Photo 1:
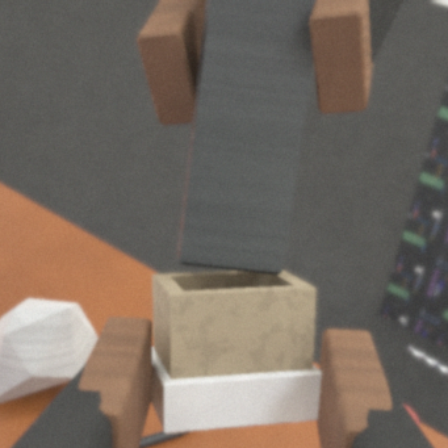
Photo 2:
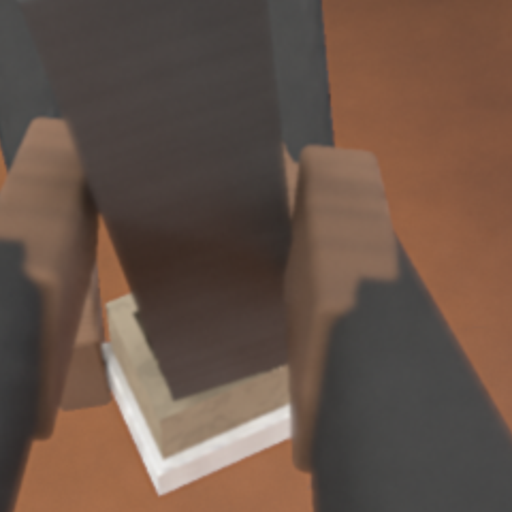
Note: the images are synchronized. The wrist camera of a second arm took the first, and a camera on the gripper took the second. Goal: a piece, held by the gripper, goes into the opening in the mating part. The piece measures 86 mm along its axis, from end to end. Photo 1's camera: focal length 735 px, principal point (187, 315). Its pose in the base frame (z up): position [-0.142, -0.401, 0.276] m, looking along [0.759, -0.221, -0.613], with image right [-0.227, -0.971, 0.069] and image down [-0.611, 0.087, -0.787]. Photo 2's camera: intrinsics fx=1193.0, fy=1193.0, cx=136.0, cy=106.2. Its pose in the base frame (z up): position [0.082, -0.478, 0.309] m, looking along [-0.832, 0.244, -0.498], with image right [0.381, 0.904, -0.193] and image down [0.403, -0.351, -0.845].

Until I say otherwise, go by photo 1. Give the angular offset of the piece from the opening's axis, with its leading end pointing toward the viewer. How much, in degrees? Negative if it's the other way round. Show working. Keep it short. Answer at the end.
If it were straight, the piece would be seen about 80° from end-on
It's seen about 82° from end-on
Its back end leans 82 - 80 = 2° away from the viewer, so its leading end points toward the viewer
Answer: 2
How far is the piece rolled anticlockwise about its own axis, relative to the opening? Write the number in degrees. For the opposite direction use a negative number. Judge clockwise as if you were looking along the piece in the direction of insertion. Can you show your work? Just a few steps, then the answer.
Across its leading end, its midline runs from (181, 260) to (272, 270)
Matched to the opening, that would run from (182, 261) to (270, 269)
So it's rolled about 8° clockwise
Answer: -8
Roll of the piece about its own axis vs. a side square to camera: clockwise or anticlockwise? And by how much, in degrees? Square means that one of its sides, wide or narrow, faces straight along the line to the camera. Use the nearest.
8° anticlockwise
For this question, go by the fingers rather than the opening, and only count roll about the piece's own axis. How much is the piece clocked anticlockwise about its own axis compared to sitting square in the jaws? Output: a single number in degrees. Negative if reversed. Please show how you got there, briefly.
Across its leading end, its midline runs from (181, 260) to (272, 270)
Square in the fingers, that would run from (183, 258) to (272, 273)
So it's rolled about 22° anticlockwise
Answer: 22
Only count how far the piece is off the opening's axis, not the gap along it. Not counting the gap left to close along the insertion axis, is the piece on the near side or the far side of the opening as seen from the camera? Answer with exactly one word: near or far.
far
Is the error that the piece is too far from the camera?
Yes
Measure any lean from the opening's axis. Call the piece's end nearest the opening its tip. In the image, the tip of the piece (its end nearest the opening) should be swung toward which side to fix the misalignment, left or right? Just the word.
right
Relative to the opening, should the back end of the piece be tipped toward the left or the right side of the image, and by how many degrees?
Toward the left side, 7 degrees
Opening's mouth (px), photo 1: (230, 280)
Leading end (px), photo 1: (227, 265)
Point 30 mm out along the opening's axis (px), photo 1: (232, 108)
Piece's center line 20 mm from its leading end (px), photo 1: (241, 156)
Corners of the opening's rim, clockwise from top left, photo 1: (169, 276), (271, 272), (294, 285), (183, 291)
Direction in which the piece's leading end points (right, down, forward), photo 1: [-0.12, 0.97, 0.21]
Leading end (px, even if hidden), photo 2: (226, 342)
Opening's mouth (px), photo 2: (216, 324)
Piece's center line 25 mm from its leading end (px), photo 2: (206, 260)
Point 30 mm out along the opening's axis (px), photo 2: (219, 209)
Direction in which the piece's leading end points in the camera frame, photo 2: [0.16, 0.55, 0.82]
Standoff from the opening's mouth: 2.1 mm
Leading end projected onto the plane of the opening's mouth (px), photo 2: (226, 349)
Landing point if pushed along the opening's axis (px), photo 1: (226, 276)
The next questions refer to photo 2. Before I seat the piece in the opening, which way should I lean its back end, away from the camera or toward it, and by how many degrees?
Away from the camera, by 4 degrees.
